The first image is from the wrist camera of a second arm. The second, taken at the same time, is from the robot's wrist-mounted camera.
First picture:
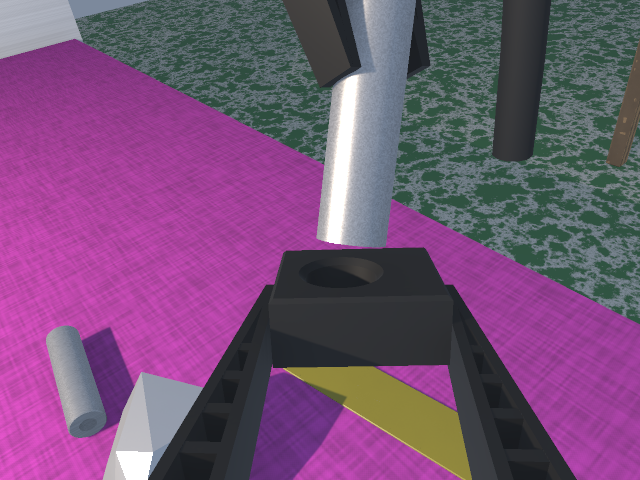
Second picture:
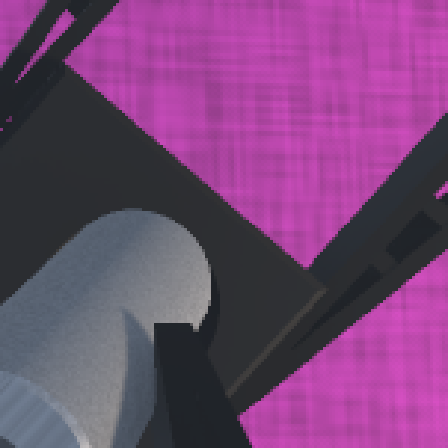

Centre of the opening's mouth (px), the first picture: (340, 271)
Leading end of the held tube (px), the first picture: (351, 241)
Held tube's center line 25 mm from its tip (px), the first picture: (361, 149)
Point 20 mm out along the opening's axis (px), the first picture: (339, 203)
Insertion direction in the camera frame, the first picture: [0.04, 0.95, 0.30]
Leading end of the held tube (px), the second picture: (135, 282)
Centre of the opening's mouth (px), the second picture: (128, 305)
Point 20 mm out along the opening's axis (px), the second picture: (140, 334)
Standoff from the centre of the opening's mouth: 10 mm
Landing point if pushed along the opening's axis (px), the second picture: (130, 270)
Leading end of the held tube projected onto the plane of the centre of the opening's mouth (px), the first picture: (351, 276)
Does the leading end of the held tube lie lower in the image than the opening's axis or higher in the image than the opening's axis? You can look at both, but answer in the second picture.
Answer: Higher
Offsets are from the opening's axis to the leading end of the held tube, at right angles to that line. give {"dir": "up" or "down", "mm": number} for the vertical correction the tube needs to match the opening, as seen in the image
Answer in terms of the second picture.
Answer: {"dir": "down", "mm": 5}
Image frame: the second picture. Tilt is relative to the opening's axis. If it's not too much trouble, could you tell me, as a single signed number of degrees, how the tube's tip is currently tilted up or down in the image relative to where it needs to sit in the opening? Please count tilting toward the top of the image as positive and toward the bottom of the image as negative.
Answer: +4°
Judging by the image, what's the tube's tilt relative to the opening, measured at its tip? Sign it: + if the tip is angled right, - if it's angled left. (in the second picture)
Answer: 14°
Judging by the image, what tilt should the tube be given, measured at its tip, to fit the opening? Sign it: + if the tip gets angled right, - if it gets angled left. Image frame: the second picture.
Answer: -14°
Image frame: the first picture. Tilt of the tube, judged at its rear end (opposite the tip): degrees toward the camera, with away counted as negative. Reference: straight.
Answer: -12°
